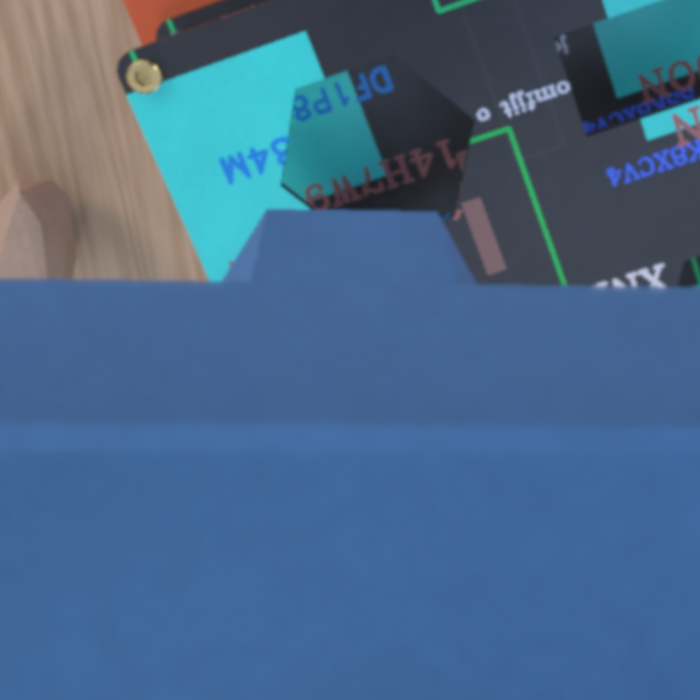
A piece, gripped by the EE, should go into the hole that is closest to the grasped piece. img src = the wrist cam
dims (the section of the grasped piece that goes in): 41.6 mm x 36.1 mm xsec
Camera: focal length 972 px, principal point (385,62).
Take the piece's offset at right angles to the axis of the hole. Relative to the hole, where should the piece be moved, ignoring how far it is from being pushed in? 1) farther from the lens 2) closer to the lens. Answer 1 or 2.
1

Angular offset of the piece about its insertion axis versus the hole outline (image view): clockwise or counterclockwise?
clockwise

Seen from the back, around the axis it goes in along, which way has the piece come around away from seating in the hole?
Clockwise

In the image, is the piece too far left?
Yes

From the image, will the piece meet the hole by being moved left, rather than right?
No

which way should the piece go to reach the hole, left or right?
right

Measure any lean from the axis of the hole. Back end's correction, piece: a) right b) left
b

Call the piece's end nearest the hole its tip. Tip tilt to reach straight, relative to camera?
4.0° toward the camera.
